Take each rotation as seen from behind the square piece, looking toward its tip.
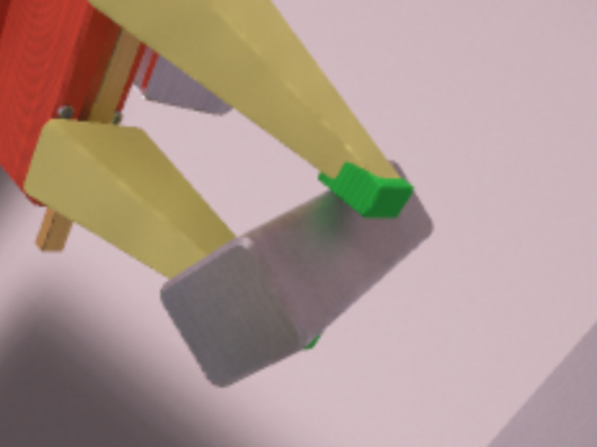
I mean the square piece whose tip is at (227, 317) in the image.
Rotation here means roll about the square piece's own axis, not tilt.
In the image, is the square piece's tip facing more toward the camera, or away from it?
Toward

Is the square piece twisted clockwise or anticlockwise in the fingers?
Anticlockwise
